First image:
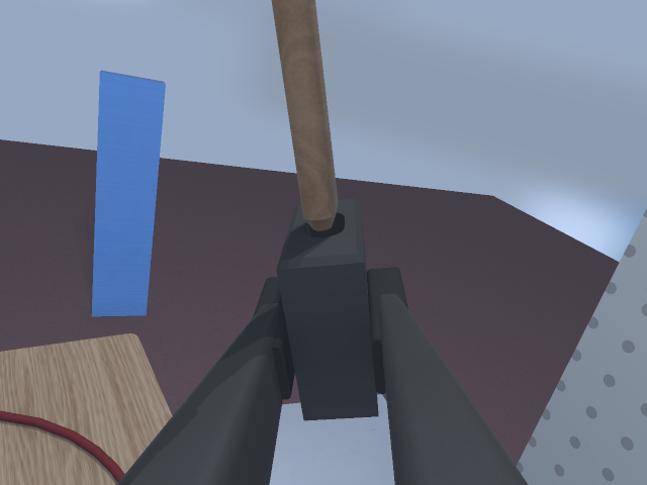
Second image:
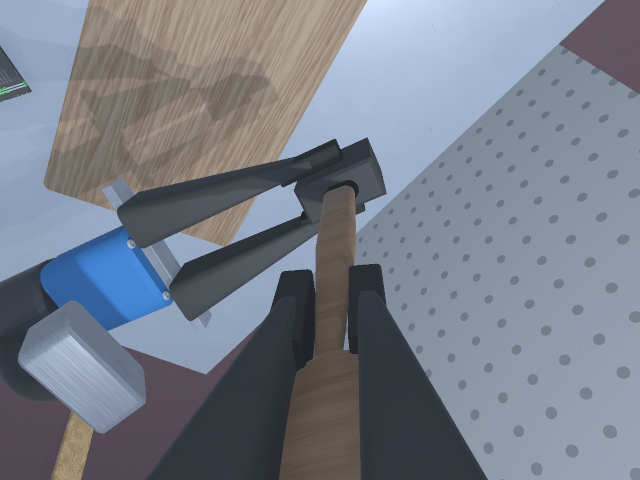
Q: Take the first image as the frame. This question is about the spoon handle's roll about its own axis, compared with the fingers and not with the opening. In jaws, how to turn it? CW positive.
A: +15.6°

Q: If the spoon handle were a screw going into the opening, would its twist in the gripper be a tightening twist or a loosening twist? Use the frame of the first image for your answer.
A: It would be a loosening twist of 15.6 degrees.

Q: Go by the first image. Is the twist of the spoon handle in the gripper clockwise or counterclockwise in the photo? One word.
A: counterclockwise

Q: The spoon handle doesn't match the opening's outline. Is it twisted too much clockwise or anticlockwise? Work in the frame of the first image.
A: clockwise

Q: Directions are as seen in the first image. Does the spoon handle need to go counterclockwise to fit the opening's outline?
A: Yes

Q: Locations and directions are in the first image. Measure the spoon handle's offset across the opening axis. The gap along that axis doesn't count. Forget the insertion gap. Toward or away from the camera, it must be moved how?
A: Away from the camera

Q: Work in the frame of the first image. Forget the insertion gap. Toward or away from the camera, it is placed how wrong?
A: Too much toward the camera
